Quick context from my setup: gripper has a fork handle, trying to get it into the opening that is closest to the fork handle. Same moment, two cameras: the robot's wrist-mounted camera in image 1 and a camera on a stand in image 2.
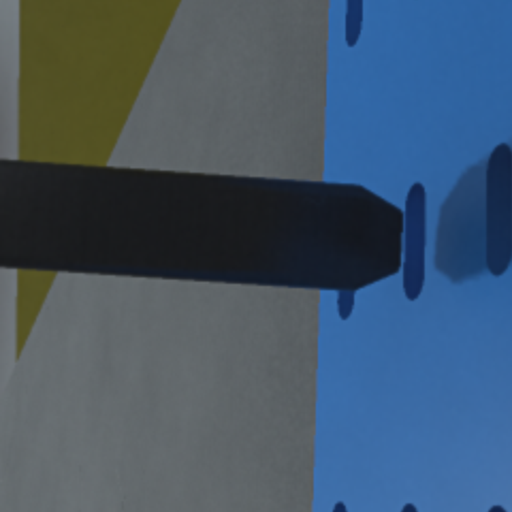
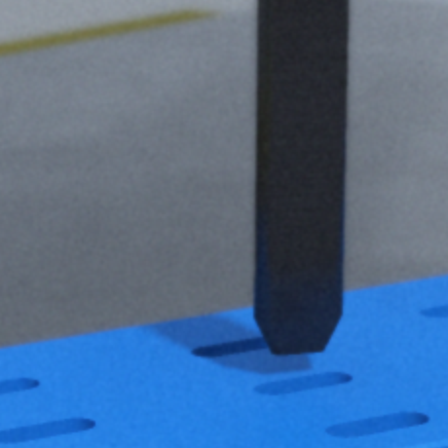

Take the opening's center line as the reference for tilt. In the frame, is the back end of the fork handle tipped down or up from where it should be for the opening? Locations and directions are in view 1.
down

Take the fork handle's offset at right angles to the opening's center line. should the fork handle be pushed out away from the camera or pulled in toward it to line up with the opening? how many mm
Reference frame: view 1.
pushed out away from the camera, 3 mm

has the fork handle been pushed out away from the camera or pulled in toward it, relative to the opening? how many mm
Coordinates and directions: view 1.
pulled in toward the camera, 3 mm

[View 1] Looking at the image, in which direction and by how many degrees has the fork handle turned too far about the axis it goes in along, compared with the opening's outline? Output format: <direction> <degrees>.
clockwise 10
